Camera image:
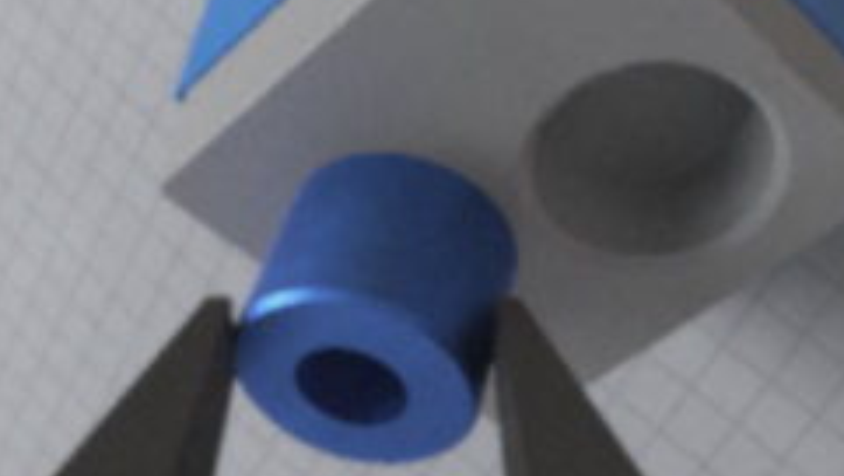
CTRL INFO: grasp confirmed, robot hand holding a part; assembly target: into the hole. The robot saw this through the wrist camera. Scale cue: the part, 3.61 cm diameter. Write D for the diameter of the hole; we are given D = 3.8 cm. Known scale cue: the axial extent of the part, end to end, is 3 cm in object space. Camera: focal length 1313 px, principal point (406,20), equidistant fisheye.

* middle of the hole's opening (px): (654,173)
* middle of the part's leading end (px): (402,243)
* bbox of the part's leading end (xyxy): [291, 152, 518, 325]
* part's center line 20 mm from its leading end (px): (369,335)
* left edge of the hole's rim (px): (529,176)
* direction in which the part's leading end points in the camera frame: [0.23, -0.54, 0.81]
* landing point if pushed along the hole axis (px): (404,224)
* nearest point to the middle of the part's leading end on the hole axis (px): (656,192)
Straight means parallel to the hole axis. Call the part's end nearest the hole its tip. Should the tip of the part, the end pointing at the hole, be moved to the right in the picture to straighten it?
No
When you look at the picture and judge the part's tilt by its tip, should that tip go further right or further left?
The tip should go further left.
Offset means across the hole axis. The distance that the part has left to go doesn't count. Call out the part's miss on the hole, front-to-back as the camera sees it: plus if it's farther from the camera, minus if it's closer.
+9.4 mm
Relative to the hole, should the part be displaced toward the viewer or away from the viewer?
Toward the viewer
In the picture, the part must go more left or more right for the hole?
More right
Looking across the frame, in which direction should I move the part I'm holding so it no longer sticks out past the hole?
To the right.
